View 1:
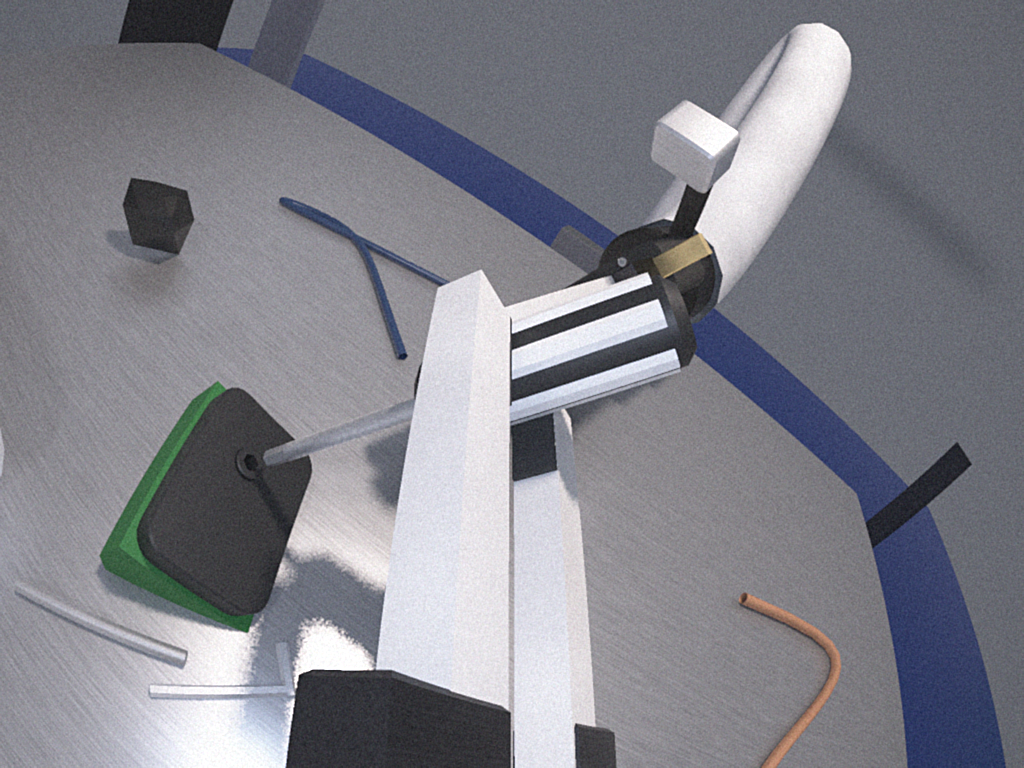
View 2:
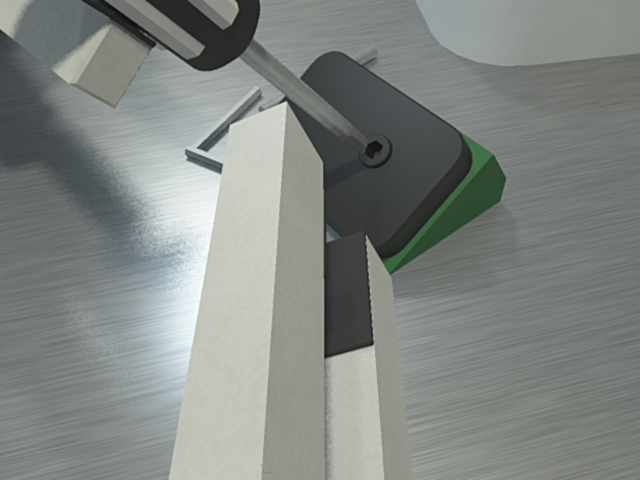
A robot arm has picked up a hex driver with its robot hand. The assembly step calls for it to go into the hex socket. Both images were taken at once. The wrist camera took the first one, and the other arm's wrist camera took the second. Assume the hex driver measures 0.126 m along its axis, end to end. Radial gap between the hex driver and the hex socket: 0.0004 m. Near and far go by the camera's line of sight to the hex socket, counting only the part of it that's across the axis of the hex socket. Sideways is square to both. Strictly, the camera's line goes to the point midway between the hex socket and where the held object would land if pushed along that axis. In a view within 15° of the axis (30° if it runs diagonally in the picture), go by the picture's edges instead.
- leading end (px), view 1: (268, 459)
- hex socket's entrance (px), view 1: (250, 462)
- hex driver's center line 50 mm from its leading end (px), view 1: (393, 415)
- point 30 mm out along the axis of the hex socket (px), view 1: (311, 433)
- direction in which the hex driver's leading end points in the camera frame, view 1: [-0.90, 0.30, 0.30]
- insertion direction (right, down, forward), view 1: [-0.87, 0.37, 0.31]
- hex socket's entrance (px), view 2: (373, 149)
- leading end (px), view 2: (360, 144)
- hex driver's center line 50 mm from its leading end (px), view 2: (260, 60)
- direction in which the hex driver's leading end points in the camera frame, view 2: [0.51, 0.26, 0.82]
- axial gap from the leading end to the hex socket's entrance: 7.5 mm
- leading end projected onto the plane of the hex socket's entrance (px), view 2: (370, 154)
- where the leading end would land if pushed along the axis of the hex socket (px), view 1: (255, 465)
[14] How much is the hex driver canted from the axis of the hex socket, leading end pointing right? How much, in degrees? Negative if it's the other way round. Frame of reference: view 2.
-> 4
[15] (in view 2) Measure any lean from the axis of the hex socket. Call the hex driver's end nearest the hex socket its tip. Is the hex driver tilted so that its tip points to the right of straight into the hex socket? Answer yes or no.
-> yes
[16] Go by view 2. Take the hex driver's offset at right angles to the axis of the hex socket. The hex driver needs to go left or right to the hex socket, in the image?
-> Right
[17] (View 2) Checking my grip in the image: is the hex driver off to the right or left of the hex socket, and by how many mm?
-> Left, 1.8 mm
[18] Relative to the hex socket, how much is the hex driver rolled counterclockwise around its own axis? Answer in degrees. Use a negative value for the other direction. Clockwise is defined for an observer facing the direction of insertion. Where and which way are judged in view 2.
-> 6
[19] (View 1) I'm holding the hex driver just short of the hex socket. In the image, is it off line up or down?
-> down
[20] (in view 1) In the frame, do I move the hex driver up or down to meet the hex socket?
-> up
